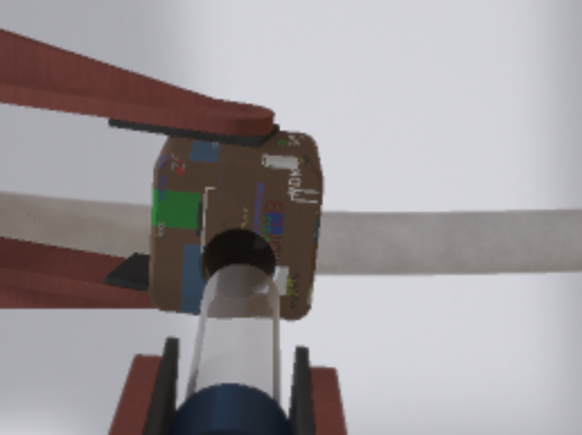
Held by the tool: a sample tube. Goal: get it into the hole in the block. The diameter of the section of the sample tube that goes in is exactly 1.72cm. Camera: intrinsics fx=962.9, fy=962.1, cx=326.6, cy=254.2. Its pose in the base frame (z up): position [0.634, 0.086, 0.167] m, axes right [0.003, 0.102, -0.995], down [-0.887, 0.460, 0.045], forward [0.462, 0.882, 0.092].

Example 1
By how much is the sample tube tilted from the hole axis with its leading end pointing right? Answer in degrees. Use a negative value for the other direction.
0.0

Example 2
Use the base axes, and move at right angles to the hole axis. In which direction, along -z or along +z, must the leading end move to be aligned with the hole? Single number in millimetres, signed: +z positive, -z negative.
1.5

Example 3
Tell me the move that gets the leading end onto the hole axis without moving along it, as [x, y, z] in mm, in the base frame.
[-0.9, 0.8, 1.5]

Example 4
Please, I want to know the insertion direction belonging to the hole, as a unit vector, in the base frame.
[0.73, 0.67, 0.13]

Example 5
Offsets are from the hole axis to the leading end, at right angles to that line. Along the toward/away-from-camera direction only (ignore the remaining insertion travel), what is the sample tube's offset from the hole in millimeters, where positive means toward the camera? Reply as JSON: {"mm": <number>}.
{"mm": 1.5}

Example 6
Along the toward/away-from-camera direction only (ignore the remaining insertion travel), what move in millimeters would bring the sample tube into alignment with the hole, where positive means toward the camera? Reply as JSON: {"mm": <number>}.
{"mm": -1.5}

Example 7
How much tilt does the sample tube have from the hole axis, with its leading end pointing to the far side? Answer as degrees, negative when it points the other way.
0.0

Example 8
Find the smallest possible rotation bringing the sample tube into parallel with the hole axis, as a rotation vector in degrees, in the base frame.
[0, 0, 0]

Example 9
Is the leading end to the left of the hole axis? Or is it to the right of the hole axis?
right

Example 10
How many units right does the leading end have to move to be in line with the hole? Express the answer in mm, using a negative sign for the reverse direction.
-1.3
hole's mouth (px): (238, 265)
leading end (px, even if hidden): (241, 298)
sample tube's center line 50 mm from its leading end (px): (233, 404)
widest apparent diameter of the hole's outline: 75 px
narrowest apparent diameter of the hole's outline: 69 px
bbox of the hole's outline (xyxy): [201, 229, 276, 299]
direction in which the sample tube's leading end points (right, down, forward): [-0.05, -0.34, 0.94]
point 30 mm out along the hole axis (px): (234, 311)
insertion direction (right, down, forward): [-0.05, -0.34, 0.94]
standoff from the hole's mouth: 25.2 mm
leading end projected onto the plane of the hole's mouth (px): (244, 260)
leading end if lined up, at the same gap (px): (235, 303)
